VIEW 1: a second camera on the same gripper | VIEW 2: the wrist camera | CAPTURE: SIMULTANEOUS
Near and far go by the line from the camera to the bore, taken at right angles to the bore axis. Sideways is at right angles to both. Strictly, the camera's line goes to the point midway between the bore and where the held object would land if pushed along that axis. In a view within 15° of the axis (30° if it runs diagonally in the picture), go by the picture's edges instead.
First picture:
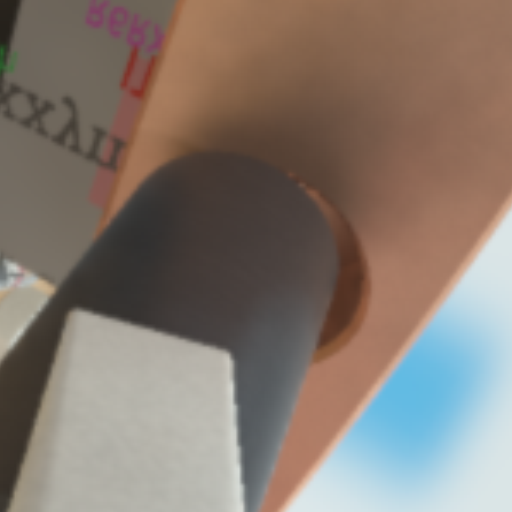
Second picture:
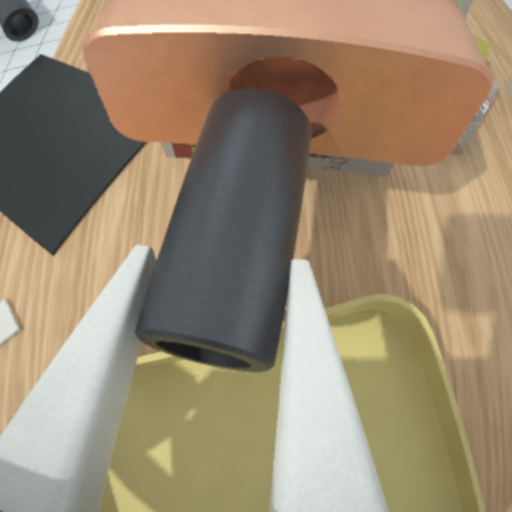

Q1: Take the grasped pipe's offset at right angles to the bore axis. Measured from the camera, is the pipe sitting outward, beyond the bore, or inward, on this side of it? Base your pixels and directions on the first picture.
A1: Inward
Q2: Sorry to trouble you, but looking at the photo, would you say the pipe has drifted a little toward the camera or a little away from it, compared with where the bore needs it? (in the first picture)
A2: toward
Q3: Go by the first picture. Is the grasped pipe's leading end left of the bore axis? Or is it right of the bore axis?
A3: Left
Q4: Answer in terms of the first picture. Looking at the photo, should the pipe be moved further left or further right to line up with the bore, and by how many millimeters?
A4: Further right, 3.6 mm
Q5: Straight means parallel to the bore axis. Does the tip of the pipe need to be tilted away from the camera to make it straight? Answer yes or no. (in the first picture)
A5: no
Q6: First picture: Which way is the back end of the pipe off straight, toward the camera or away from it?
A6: Toward the camera, by 6°.
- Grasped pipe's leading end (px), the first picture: (227, 255)
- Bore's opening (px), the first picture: (250, 270)
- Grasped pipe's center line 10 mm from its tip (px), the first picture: (204, 296)
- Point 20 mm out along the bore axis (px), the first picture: (195, 360)
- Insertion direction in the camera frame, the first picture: [0.41, -0.61, 0.68]
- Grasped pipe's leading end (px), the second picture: (258, 128)
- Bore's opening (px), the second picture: (282, 104)
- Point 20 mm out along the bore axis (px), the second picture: (278, 164)
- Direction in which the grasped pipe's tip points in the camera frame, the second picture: [0.20, -0.87, 0.45]
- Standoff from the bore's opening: 6.8 mm
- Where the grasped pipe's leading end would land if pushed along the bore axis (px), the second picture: (261, 110)
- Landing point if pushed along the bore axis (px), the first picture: (245, 228)
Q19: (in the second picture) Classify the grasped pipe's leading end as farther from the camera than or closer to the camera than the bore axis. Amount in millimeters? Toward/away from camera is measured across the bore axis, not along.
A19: 3.3 mm farther
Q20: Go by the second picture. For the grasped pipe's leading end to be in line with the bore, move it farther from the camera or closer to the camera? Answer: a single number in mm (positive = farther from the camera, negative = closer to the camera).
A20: -3.3
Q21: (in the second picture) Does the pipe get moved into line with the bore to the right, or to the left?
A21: right
